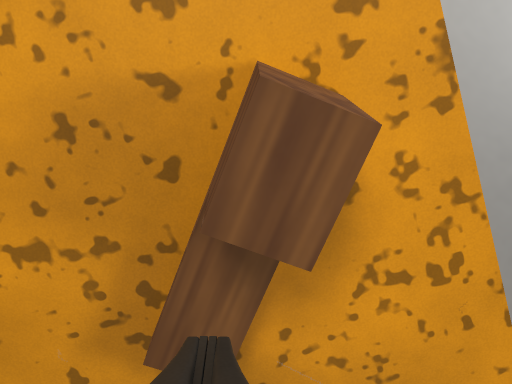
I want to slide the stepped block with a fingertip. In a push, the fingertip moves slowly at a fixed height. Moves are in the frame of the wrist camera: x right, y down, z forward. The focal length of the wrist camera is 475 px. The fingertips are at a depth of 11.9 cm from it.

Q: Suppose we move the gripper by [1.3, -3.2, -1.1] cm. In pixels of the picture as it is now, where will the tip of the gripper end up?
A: [260, 226]

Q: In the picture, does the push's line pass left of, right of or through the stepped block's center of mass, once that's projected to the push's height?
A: Through it

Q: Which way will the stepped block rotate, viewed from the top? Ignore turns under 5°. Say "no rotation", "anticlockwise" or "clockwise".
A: no rotation

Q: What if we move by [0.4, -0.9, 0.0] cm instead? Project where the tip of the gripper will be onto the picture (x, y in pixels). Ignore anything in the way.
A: [223, 317]

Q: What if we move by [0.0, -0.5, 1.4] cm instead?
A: [213, 318]

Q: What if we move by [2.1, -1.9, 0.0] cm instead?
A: [292, 276]

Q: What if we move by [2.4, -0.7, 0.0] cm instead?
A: [303, 326]
